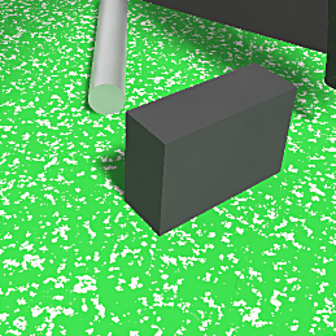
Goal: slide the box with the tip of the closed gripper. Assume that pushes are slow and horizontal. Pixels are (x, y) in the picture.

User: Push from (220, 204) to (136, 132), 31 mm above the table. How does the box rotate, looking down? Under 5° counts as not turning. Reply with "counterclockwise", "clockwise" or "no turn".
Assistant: clockwise
